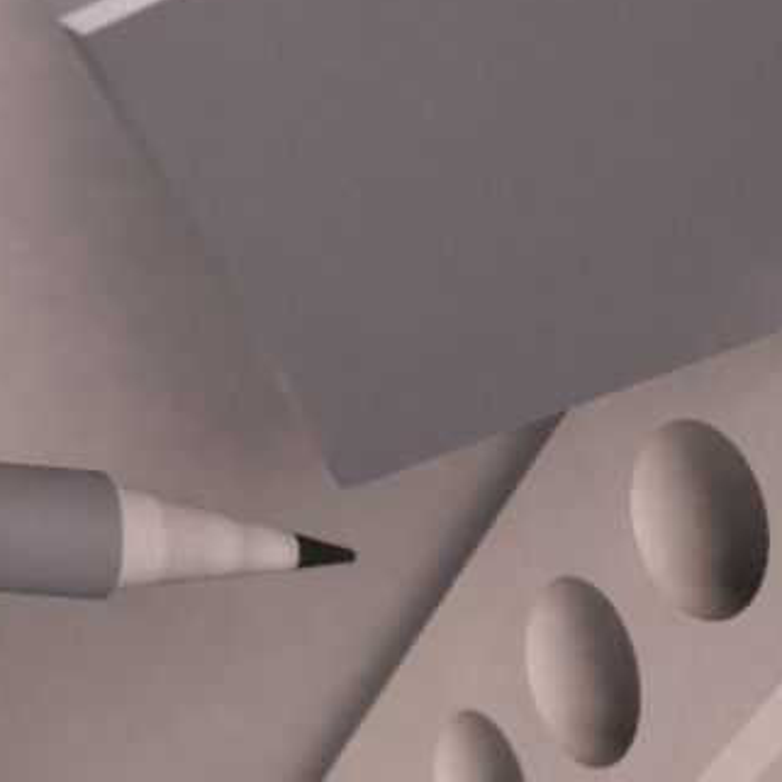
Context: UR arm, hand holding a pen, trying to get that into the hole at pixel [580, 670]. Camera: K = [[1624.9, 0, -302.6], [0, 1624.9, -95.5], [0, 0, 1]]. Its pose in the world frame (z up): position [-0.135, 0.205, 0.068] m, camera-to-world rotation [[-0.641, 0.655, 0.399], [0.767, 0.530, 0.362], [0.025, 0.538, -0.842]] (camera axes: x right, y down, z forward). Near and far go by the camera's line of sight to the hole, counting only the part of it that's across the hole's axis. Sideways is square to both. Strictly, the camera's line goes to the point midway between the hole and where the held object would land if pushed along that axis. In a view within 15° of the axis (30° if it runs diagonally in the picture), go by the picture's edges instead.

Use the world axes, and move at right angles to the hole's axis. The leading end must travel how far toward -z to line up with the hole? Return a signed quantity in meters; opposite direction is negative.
-0.0016
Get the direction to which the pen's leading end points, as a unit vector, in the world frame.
[-0.51, 0.86, 0.00]
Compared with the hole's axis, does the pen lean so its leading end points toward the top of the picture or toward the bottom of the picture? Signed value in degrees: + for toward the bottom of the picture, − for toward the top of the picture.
0
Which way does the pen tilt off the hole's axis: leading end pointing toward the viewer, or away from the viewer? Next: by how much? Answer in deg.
0 degrees
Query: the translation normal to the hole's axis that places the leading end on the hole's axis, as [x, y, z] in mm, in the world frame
[7.1, 4.2, 1.6]
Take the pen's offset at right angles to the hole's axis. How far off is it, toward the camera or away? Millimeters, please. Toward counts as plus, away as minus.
+5.7 mm
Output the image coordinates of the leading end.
(352, 555)
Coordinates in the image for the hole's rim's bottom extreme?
(591, 768)
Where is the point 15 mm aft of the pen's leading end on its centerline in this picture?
(139, 538)
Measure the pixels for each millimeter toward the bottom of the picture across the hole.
15.7
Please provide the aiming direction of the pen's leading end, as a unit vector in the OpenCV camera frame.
[0.99, 0.12, 0.11]
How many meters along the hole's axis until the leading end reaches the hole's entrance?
0.0197 m
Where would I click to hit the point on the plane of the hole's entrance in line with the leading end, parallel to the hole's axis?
(623, 578)
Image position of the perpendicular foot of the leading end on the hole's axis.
(316, 650)
